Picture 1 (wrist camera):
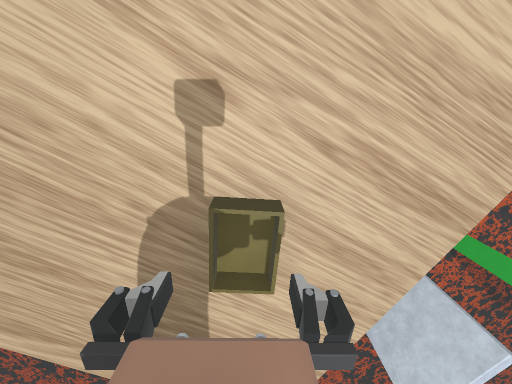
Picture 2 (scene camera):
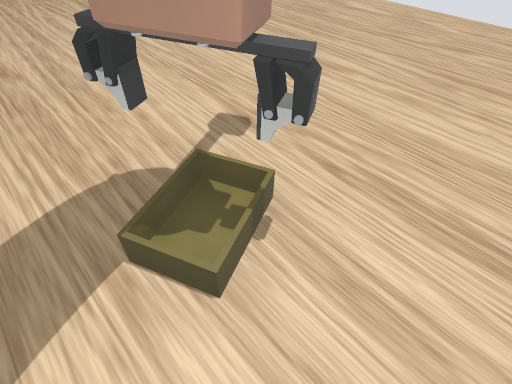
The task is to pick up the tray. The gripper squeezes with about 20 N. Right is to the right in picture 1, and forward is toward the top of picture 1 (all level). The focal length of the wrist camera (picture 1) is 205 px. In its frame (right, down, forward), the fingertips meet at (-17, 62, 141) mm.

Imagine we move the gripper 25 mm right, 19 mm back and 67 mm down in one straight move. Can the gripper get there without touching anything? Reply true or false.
false
